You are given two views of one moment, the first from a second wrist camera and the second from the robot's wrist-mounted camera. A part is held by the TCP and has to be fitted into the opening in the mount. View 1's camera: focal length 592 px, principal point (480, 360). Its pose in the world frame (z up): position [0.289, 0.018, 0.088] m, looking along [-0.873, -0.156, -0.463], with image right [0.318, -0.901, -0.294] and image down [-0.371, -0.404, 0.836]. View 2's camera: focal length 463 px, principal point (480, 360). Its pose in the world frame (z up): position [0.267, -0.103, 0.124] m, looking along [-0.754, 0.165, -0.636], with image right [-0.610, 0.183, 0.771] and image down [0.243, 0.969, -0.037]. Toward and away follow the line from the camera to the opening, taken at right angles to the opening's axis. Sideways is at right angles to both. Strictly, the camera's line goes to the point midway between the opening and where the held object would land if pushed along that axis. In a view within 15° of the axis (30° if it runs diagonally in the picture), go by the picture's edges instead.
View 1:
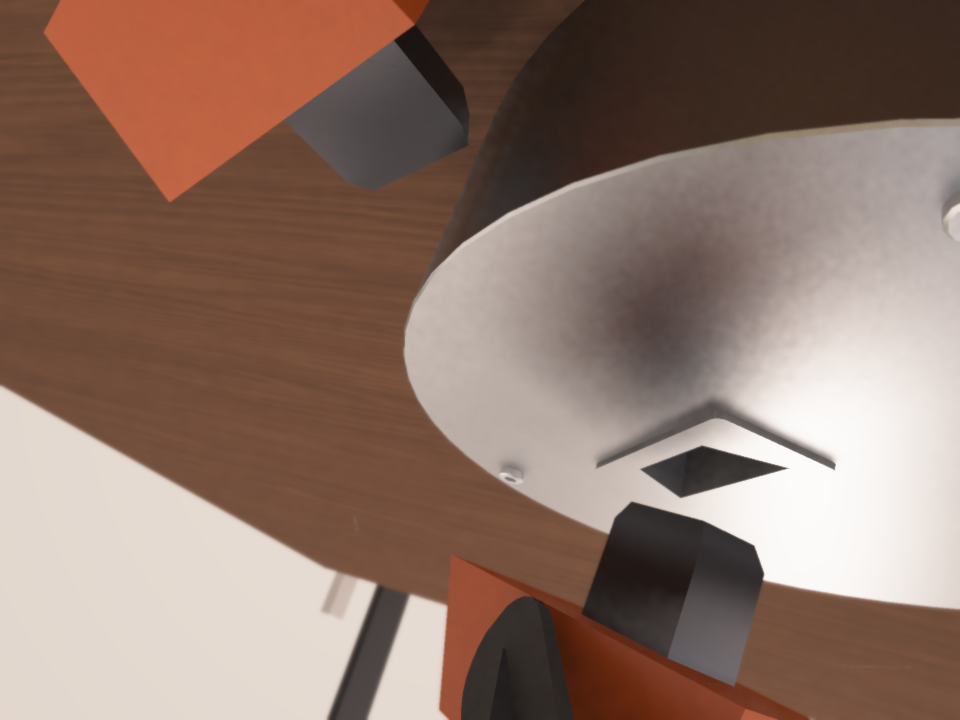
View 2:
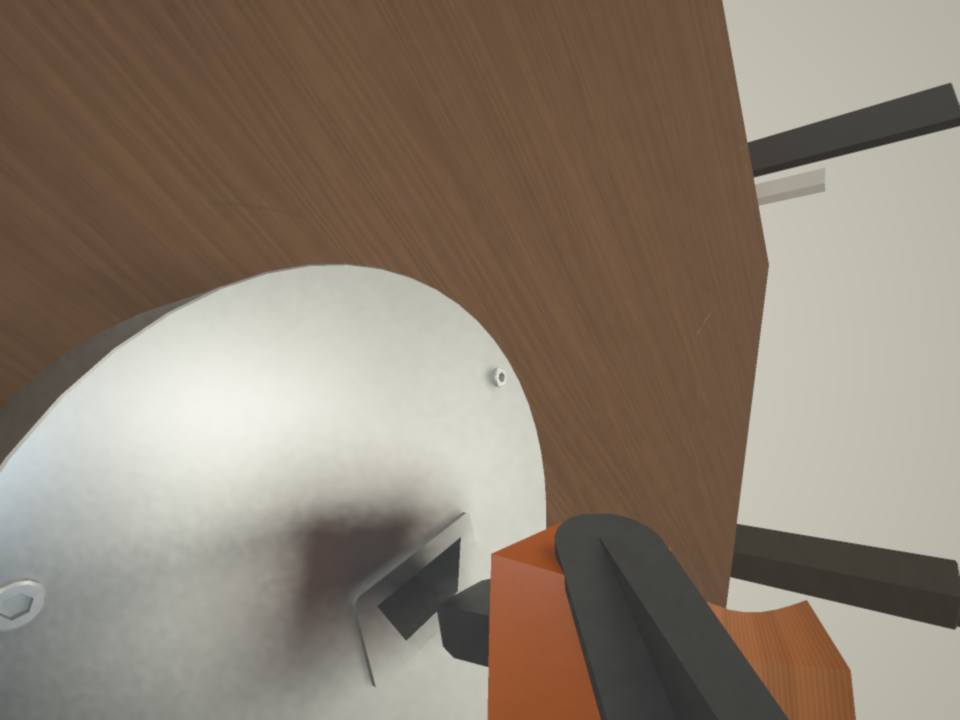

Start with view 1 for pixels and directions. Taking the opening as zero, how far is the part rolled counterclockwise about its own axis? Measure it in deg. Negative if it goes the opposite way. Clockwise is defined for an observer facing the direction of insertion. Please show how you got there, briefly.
Across its leading end, its midline runs from (631, 506) to (738, 535)
Matched to the opening, that would run from (648, 514) to (719, 525)
So it's rolled about 24° clockwise
Answer: -24
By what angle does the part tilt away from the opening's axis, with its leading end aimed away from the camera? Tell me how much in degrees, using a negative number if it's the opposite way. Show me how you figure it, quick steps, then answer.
If it were straight, the part would be seen about 72° from end-on
It's seen about 82° from end-on
Its back end leans 82 - 72 = 10° away from the camera, so its leading end points towards the camera
Answer: -10
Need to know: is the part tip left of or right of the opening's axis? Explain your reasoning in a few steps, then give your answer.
Leading end at (680, 519), opening at (699, 471)
Gap along the axis ≈ 9.1 mm
Pushed straight in, it lands at (688, 466)
Its miss has a component of 11.5 px left
Scale that way ≈ 6.48 px/mm
Offset = 11.5 / 6.48 = 1.8 mm
Answer: left
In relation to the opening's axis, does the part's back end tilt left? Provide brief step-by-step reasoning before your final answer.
Leading end at (680, 519)
20 mm back along its center line: (640, 647)
If it were straight, that would be at (661, 654)
The difference has a component of 22.9 px left
At about 7.36 px/mm, that's 22.9 / 7.36 = 3.1 mm
Its back end leans asin(3.1 / 20) = 9° that way, so its leading end points right
Answer: yes
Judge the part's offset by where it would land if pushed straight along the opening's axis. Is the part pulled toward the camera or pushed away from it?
pulled
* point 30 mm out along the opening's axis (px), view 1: (673, 666)
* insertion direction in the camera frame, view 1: [0.29, -0.84, 0.46]
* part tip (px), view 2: (459, 613)
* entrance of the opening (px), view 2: (428, 591)
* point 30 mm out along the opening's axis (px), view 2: (541, 637)
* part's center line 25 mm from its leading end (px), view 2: (574, 637)
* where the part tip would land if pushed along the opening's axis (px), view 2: (429, 600)
